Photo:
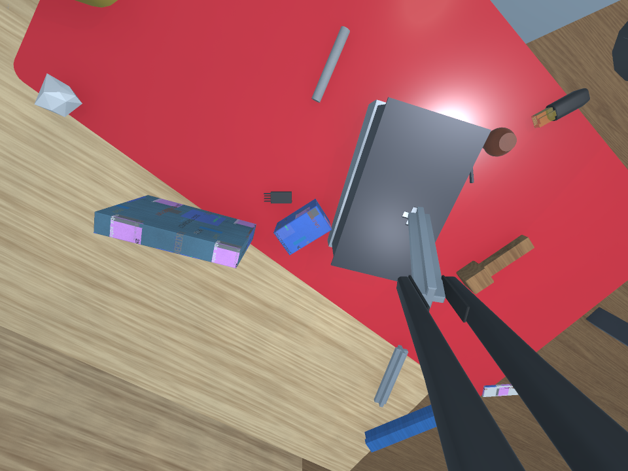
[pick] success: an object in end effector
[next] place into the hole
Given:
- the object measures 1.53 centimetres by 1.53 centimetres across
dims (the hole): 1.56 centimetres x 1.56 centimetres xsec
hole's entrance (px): (412, 216)
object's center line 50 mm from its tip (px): (423, 255)
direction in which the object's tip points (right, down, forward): [0.23, -0.57, 0.79]
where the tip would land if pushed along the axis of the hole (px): (414, 211)
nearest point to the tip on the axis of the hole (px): (416, 220)
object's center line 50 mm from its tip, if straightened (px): (446, 242)

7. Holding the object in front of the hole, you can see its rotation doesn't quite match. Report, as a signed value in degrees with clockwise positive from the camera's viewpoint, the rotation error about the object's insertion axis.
-15 degrees

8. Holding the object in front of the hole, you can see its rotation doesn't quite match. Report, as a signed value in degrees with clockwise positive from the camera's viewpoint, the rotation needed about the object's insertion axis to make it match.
+15 degrees

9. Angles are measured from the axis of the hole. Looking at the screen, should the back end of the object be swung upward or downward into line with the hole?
upward

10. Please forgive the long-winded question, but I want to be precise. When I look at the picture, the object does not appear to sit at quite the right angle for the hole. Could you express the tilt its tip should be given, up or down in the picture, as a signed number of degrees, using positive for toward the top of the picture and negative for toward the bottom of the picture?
-12°

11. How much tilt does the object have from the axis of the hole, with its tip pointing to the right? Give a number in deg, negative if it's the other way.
13

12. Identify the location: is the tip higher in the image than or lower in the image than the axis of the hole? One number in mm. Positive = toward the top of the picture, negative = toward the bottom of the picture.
4.5

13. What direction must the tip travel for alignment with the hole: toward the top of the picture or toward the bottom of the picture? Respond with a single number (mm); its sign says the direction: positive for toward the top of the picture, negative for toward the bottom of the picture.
-4.5
